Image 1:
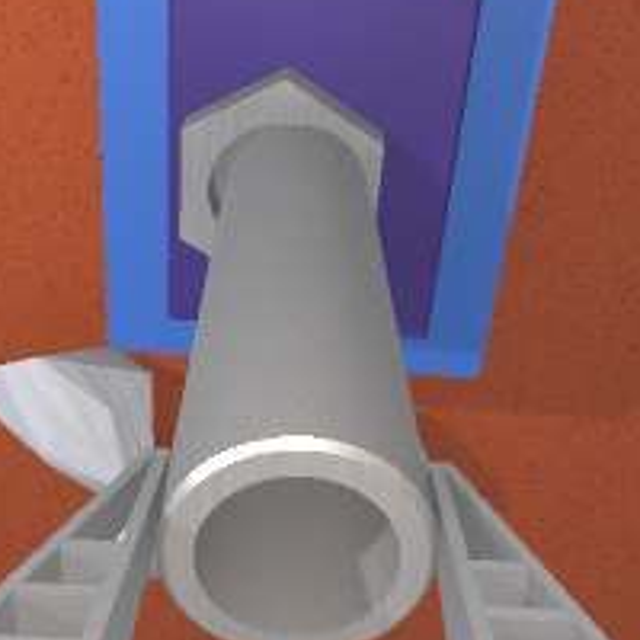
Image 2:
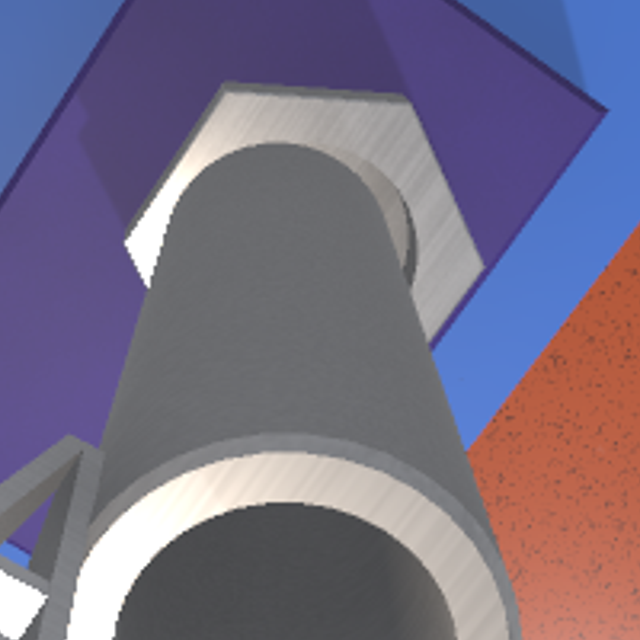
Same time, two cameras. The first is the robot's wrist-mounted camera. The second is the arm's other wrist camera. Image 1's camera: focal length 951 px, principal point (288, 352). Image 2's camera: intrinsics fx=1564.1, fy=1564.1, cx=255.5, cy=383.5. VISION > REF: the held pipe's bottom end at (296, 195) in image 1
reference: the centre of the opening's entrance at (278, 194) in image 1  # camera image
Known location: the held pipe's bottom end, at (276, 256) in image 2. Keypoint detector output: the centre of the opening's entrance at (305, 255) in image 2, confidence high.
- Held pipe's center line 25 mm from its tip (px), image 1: (296, 233)
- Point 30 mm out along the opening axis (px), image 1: (272, 242)
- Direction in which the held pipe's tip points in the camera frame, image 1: [0.01, -0.48, 0.87]
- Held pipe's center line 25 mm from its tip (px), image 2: (277, 296)
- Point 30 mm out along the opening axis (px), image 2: (318, 302)
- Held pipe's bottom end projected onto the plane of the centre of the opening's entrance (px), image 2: (275, 250)
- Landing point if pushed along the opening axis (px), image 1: (297, 188)

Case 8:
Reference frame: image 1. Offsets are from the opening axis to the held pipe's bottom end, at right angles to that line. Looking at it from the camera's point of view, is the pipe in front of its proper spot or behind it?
front

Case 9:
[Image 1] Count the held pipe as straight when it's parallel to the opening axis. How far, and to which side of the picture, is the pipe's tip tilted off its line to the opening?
1.6° to the left

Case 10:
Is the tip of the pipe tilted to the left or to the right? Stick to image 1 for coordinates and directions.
The tip is tilted to the left.

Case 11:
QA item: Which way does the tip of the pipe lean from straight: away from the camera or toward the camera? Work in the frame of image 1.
The tip leans 1.8° away from the camera.

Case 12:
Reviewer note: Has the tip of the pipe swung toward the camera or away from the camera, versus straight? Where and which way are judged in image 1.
The tip has swung 1.8° away from the camera.

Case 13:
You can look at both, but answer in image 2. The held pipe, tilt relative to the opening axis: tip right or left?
Right

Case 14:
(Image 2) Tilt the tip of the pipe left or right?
Left
